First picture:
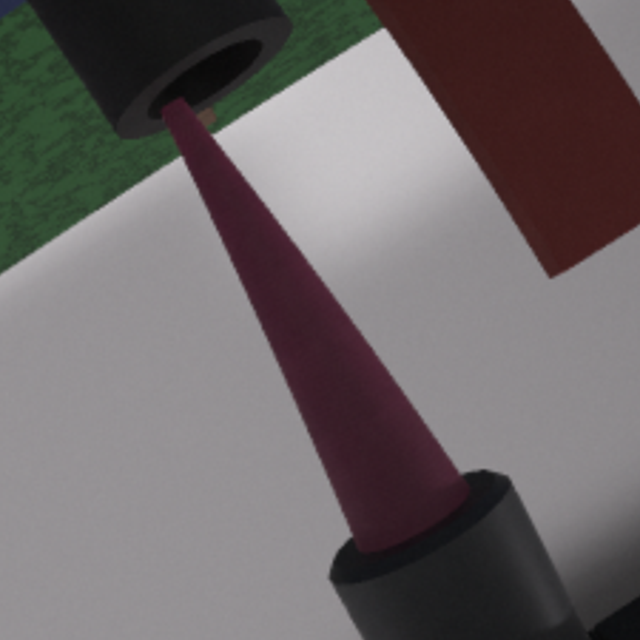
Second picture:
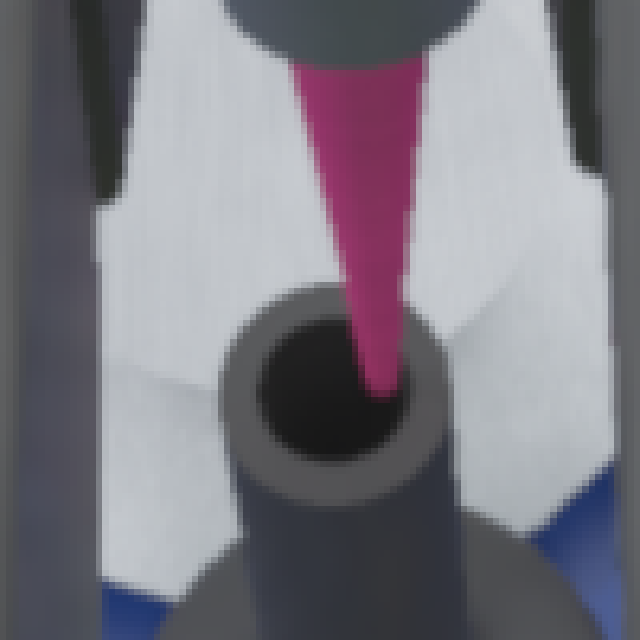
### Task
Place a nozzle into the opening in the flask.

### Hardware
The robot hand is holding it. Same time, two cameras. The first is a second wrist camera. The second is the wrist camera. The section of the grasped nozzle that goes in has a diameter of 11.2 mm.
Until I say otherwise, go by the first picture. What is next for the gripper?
Tilt the nozzle's tail end 7 deg closer to the camera, pivoting on its tip. Shift the nozzle 0.36 cm right. Then push it straight in.
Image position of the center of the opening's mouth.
(205, 79)
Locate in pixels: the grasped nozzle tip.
(171, 104)
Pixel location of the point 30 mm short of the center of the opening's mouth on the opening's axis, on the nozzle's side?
(397, 379)
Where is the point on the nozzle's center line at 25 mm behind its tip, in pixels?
(323, 356)
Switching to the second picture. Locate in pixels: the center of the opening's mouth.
(334, 388)
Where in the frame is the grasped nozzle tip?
(382, 381)
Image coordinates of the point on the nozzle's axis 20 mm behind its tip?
(369, 198)
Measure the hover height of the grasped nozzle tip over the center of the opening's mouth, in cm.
0.03
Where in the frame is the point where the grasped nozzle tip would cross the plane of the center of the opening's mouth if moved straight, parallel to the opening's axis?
(382, 384)
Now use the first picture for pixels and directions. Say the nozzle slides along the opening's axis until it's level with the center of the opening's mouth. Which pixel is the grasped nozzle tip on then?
(169, 101)
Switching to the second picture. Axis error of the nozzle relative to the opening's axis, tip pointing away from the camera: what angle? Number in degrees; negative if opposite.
-7
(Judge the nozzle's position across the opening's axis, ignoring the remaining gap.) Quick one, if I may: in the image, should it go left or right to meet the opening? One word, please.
left
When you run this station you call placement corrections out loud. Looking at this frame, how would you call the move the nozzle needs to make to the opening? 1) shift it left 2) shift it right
1
